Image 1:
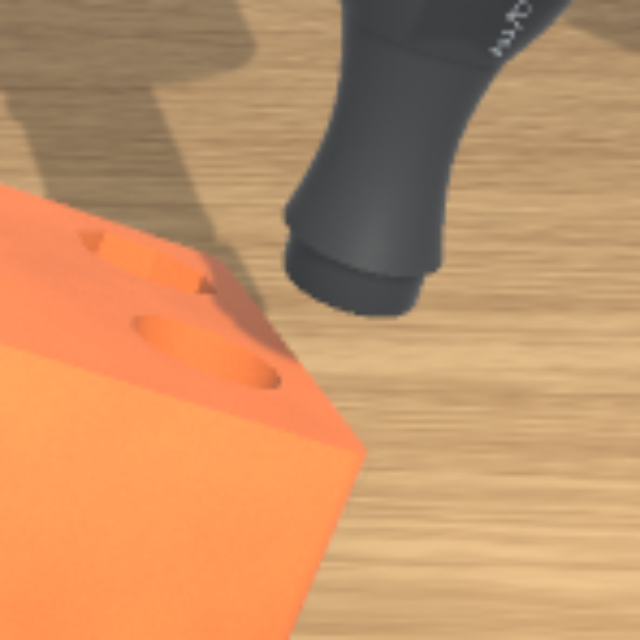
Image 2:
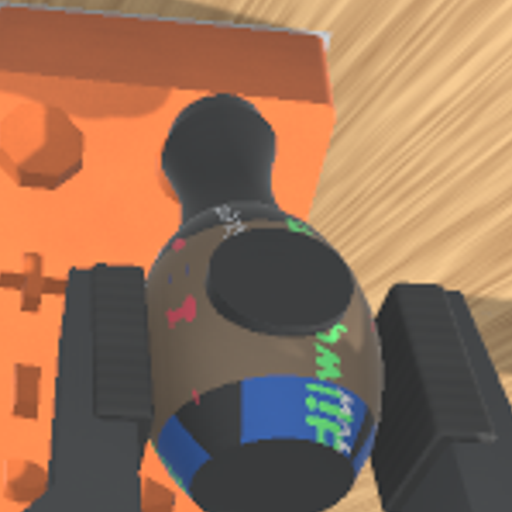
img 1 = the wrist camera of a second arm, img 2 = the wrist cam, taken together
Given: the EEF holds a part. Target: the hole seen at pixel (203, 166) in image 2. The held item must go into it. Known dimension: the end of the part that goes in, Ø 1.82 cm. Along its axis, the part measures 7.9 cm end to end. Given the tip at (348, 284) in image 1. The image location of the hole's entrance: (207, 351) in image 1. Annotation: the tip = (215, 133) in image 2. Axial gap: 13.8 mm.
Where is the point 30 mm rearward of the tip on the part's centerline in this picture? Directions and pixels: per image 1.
(419, 50)
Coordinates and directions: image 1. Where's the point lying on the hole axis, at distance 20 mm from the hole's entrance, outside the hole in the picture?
(264, 200)
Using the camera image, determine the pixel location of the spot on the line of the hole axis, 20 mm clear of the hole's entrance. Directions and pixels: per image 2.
(199, 216)
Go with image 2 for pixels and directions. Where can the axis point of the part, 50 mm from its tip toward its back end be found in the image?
(245, 327)
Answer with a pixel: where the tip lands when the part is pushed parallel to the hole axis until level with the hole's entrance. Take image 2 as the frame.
(216, 101)
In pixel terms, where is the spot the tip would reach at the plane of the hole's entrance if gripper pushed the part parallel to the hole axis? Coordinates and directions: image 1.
(308, 384)
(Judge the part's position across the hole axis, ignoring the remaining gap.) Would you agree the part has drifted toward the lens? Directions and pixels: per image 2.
Yes
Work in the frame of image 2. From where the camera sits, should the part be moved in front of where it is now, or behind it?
behind
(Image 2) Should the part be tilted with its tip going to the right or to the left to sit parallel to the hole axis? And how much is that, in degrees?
Right, 7°
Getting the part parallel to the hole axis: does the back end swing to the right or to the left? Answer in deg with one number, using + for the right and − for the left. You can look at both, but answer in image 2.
-7
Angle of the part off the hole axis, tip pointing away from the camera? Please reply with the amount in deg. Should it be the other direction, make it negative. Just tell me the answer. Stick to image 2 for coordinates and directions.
-10
